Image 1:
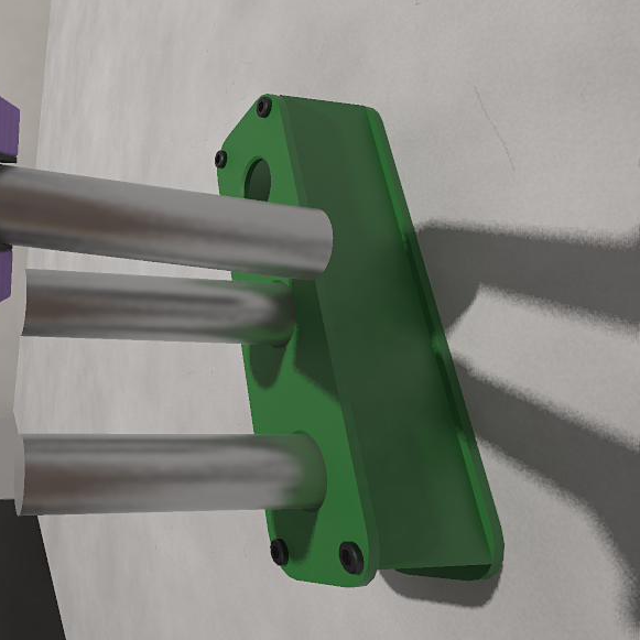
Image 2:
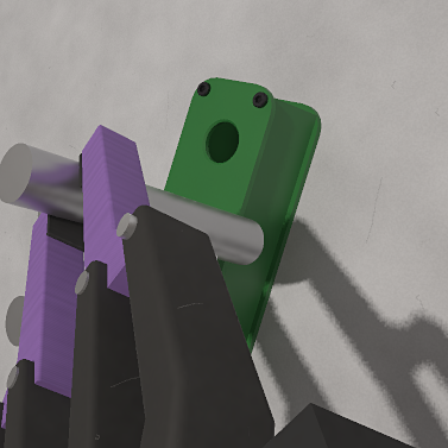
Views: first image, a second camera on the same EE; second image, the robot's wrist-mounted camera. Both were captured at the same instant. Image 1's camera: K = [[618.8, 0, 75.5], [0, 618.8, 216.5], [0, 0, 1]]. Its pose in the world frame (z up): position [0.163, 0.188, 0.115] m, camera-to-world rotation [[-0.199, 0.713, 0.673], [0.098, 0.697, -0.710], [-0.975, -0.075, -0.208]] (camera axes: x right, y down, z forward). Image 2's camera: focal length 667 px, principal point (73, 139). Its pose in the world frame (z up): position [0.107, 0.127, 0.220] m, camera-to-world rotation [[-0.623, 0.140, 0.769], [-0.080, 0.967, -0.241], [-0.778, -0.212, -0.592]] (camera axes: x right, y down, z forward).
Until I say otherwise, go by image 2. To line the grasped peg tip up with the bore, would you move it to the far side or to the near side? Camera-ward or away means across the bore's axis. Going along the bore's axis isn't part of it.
Far side
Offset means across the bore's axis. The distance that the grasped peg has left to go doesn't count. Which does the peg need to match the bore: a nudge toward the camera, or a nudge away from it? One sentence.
It needs a nudge away from the camera.
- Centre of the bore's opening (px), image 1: (254, 186)
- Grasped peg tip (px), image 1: (311, 244)
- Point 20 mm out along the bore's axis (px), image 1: (187, 180)
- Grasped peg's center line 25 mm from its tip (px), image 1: (202, 230)
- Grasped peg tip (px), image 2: (244, 241)
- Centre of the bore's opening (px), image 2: (220, 141)
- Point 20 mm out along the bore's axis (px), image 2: (183, 129)
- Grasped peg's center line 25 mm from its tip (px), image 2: (194, 226)
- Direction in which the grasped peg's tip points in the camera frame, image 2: [0.77, 0.27, 0.58]
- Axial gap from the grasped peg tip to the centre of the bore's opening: 6.2 mm
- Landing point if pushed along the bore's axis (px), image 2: (255, 243)
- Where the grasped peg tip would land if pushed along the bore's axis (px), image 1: (337, 246)
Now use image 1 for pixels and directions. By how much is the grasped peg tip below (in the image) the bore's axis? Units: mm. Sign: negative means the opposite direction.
+12.8
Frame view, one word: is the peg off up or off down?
down
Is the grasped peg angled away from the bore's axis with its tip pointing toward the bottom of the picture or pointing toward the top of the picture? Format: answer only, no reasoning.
Down
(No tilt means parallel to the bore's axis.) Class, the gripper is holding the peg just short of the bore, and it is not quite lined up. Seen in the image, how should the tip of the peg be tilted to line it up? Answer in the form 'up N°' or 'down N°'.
up 3°
